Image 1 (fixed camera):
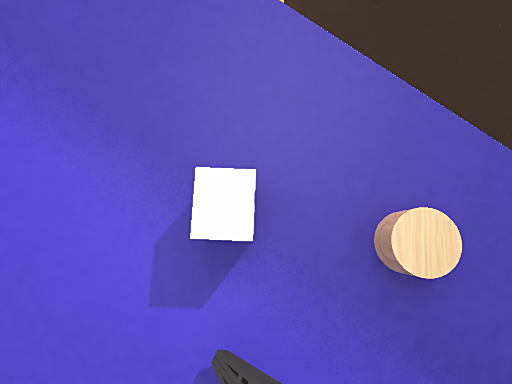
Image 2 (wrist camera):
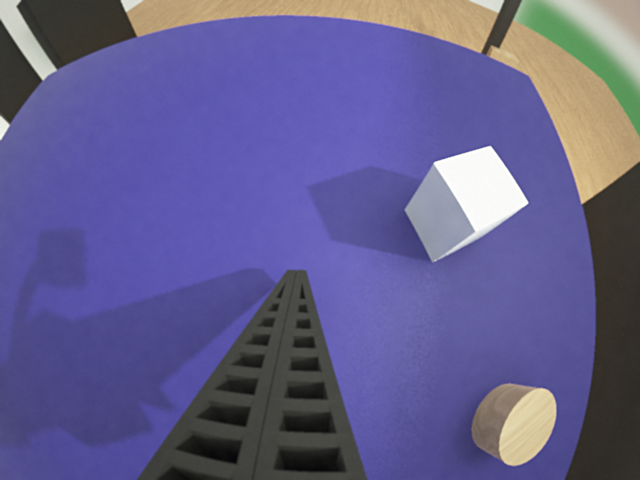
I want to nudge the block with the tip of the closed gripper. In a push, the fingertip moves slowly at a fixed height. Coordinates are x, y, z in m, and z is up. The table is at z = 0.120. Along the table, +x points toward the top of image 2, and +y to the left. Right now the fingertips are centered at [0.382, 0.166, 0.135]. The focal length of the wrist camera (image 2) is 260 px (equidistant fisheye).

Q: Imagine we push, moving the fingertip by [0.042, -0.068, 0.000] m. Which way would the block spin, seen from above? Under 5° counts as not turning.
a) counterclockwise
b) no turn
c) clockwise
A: c

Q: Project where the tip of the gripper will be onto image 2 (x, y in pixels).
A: [431, 195]

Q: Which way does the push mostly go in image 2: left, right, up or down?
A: right

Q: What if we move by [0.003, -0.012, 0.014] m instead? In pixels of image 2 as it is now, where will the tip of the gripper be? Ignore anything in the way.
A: [325, 263]
